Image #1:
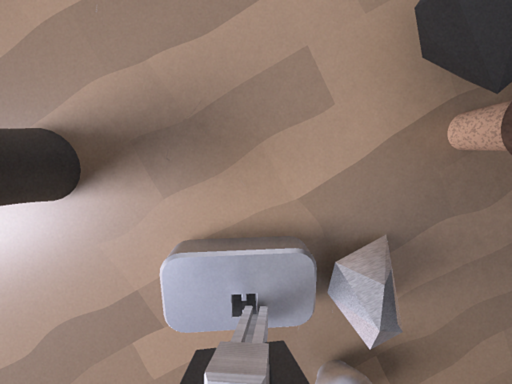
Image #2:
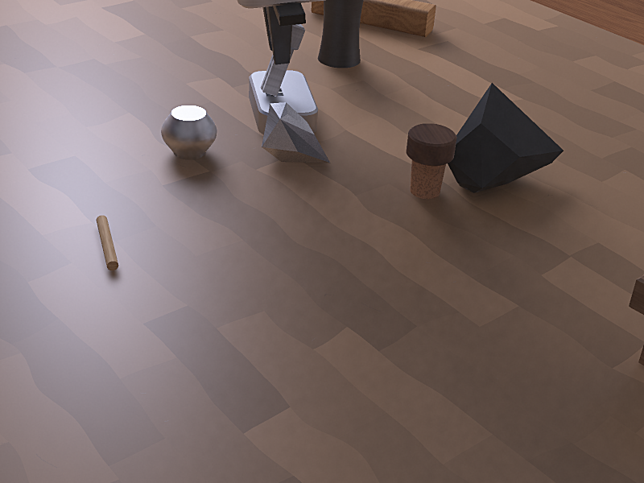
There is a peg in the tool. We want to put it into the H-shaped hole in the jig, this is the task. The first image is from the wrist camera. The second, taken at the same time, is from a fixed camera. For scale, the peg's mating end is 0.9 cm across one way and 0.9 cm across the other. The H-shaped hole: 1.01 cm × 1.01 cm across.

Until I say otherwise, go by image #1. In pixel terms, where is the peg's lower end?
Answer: (256, 318)

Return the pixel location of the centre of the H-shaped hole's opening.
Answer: (244, 305)

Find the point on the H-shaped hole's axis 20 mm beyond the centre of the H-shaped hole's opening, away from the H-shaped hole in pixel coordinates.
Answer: (244, 351)

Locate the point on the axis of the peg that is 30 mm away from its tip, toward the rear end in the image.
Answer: (244, 367)

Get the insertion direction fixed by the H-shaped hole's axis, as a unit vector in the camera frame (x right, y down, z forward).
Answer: [-0.06, -0.17, 0.98]

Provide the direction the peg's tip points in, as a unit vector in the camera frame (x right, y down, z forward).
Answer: [0.10, 0.17, 0.98]

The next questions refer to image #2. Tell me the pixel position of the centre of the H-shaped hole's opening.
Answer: (274, 92)

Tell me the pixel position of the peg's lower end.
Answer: (268, 92)

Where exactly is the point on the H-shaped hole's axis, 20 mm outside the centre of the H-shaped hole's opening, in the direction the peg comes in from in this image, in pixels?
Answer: (275, 61)

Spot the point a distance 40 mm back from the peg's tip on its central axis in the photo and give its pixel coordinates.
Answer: (291, 28)

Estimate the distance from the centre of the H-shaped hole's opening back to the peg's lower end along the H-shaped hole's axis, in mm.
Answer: 2 mm

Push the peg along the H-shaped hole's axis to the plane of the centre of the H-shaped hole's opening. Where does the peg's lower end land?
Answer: (268, 95)

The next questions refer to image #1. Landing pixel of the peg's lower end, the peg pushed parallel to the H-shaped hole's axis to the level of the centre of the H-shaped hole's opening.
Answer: (256, 314)

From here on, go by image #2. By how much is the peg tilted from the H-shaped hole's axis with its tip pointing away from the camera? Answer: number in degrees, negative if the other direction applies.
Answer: -12

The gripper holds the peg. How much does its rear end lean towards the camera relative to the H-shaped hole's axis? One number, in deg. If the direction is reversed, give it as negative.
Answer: -12

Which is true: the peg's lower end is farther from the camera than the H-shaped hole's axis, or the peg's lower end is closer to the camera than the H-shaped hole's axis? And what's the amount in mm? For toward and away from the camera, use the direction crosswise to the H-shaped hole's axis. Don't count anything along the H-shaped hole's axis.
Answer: closer, 5 mm

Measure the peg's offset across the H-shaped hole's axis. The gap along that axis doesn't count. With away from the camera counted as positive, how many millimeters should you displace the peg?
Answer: 5 mm

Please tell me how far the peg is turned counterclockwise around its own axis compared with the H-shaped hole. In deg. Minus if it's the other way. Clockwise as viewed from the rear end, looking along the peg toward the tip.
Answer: 0

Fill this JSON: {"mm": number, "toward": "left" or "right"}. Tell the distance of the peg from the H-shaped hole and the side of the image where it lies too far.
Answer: {"mm": 3, "toward": "left"}

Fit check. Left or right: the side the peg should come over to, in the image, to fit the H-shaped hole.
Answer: Right

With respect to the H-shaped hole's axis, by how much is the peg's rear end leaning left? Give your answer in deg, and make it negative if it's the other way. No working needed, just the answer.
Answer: -18
